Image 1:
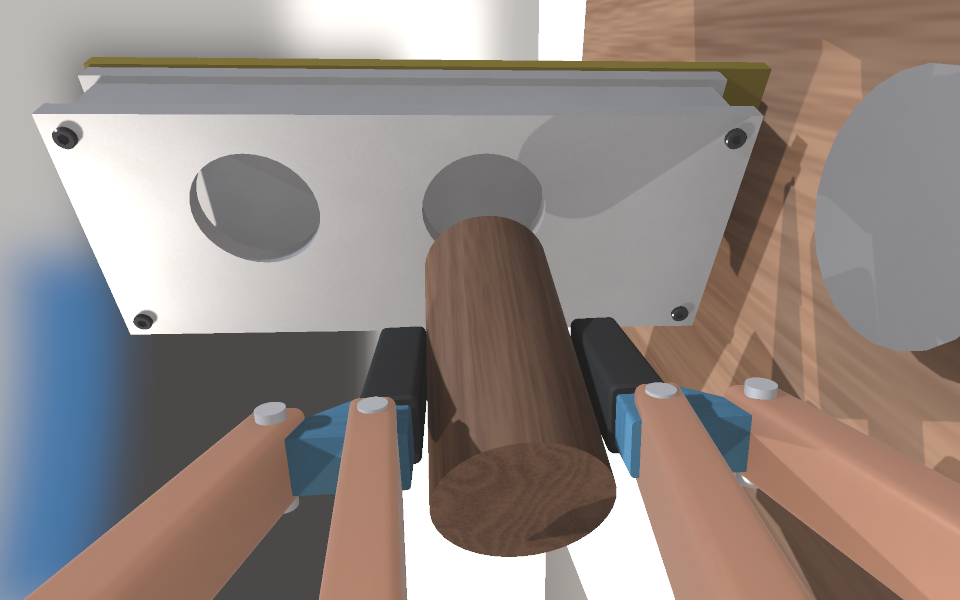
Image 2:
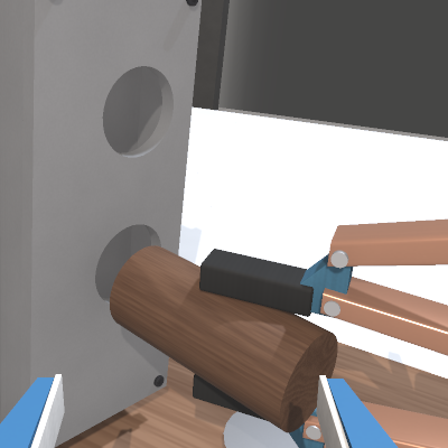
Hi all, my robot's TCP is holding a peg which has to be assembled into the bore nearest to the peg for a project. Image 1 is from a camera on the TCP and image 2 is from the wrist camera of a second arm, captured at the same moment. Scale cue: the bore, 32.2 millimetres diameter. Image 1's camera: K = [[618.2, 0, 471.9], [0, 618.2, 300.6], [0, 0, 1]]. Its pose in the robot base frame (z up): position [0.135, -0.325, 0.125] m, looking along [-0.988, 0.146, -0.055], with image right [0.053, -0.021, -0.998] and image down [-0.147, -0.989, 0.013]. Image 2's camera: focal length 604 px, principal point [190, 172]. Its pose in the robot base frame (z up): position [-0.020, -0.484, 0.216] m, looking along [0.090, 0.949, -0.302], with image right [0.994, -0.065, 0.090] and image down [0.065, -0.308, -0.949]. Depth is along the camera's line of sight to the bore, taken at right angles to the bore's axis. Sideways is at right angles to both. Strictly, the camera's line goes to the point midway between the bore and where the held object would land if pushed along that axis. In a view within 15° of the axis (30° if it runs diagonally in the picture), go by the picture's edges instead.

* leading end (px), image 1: [485, 269]
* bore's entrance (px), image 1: [483, 210]
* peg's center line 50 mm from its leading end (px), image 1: [509, 420]
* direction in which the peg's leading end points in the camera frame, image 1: [-0.07, -0.60, 0.80]
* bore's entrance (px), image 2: [129, 264]
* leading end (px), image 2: [142, 286]
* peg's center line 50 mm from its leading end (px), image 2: [258, 352]
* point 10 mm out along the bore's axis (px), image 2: [147, 275]
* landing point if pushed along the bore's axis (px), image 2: [114, 269]
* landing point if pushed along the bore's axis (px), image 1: [481, 234]
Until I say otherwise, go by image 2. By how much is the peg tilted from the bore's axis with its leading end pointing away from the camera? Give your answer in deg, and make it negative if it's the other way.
-3
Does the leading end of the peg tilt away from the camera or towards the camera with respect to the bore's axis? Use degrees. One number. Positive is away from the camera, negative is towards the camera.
-3
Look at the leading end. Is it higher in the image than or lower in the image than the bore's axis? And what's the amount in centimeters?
lower, 0.4 cm
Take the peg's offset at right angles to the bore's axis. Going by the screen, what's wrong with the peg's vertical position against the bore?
It's low
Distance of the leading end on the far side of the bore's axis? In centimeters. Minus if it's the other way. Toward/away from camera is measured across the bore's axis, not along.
-0.6
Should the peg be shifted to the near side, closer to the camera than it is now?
No
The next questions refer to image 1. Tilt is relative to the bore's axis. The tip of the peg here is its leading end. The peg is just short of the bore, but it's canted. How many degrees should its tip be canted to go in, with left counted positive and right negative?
-2°
